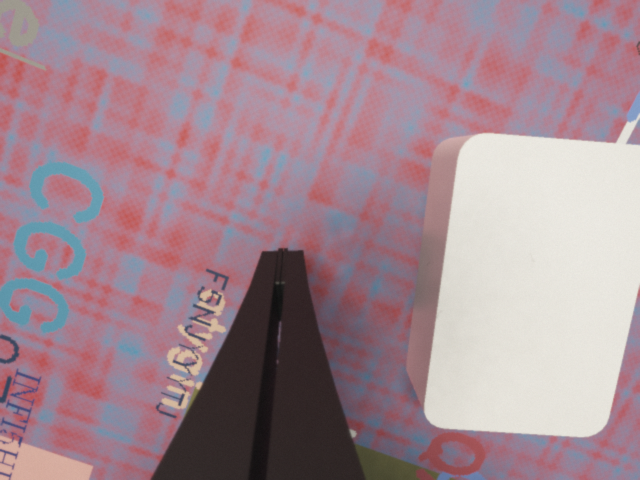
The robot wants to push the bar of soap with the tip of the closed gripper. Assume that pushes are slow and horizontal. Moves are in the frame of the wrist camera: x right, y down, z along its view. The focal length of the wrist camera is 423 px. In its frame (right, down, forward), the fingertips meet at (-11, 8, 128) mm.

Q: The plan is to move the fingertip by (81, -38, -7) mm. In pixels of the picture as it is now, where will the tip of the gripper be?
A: (565, 137)

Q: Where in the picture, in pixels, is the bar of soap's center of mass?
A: (517, 283)

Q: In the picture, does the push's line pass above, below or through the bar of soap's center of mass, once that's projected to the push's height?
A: Above it

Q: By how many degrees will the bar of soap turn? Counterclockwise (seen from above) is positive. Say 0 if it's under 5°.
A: -39

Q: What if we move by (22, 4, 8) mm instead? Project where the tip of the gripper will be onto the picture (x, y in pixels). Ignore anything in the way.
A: (355, 276)
